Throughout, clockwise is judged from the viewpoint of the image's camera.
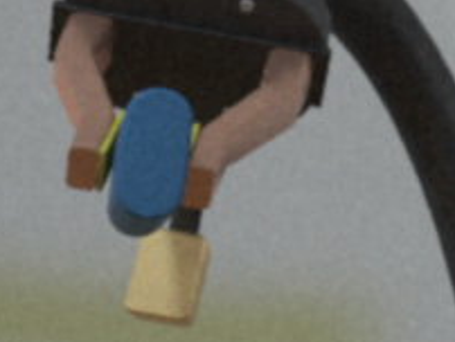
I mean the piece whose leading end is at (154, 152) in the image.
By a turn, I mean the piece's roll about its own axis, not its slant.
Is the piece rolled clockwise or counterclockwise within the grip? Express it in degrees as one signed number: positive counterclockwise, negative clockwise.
4
